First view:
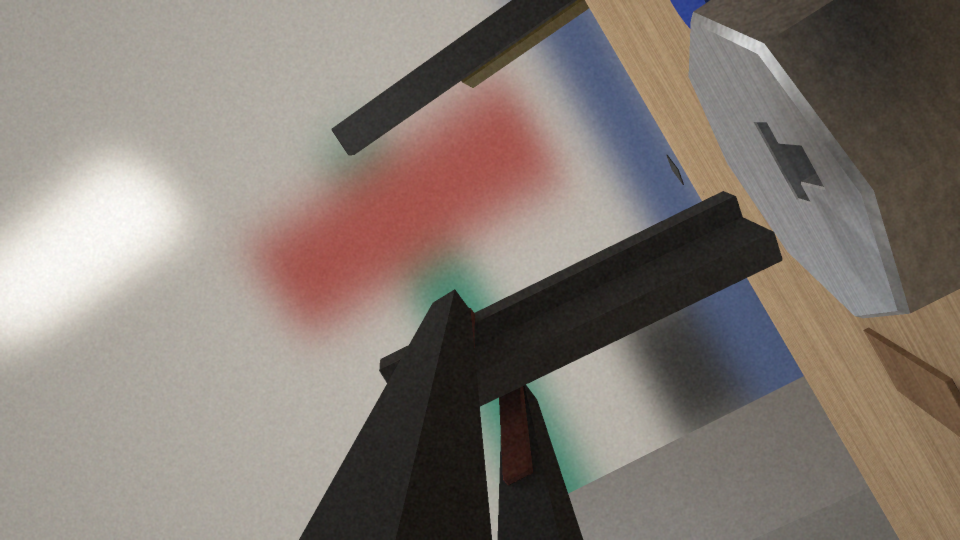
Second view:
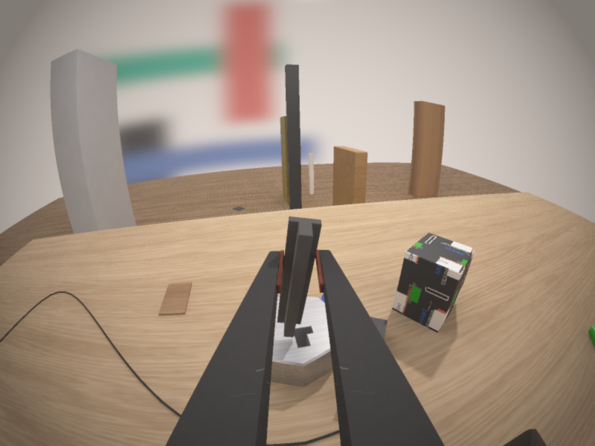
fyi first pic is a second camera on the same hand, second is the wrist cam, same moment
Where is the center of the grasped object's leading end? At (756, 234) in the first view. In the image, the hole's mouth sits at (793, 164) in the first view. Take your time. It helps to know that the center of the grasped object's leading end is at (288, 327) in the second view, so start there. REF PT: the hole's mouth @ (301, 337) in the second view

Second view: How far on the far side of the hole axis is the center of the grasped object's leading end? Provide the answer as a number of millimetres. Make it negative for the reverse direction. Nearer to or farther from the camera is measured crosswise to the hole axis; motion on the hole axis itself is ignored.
-1.2
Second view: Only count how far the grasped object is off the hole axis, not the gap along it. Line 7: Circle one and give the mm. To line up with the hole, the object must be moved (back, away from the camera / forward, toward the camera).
Back, away from the camera, 1.2 mm
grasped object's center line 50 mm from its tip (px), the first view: (525, 346)
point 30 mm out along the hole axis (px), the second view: (300, 305)
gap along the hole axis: 11.8 mm
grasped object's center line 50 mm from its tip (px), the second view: (297, 272)
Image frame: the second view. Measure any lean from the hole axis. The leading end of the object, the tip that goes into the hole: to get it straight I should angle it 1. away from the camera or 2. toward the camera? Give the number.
2
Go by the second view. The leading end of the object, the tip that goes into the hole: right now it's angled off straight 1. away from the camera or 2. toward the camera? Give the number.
1
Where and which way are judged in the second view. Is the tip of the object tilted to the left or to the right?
The tip is tilted to the left.
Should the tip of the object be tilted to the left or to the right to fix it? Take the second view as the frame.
The tip should be tilted to the right.
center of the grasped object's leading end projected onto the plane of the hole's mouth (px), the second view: (289, 338)
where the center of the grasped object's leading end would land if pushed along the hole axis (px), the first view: (813, 201)
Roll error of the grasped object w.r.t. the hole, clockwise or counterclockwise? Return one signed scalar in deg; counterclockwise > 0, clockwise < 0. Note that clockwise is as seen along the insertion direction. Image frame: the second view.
-11.2
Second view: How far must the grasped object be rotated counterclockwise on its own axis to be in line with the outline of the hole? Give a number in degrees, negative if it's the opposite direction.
+11.2
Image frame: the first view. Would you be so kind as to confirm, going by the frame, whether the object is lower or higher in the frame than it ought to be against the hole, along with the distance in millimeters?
Lower, 8.0 mm
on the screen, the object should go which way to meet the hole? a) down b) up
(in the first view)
b
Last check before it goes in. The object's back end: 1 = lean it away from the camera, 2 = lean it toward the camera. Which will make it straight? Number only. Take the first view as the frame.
1
